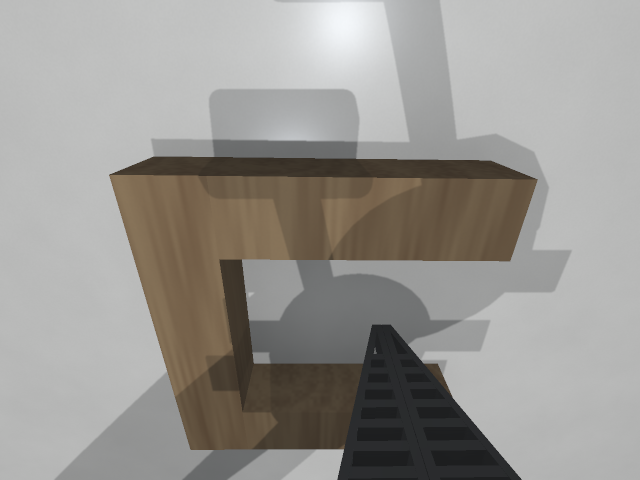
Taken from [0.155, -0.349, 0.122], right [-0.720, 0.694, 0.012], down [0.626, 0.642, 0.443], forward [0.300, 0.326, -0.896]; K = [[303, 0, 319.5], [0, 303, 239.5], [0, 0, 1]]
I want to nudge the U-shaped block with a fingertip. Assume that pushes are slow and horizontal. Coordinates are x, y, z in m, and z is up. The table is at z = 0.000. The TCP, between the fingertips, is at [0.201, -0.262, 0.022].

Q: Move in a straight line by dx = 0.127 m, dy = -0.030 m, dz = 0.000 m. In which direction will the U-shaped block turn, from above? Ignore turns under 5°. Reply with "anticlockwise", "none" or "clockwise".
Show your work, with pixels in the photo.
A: The push goes from [380, 331] to [156, 429].
In the photo, it goes mostly left.
The center of mass is at [294, 323]. Projected to the push's height, it's at [293, 335].
The push's line passes below the center of mass.
Pushing left, below the center of mass, turns it clockwise.
Answer: clockwise
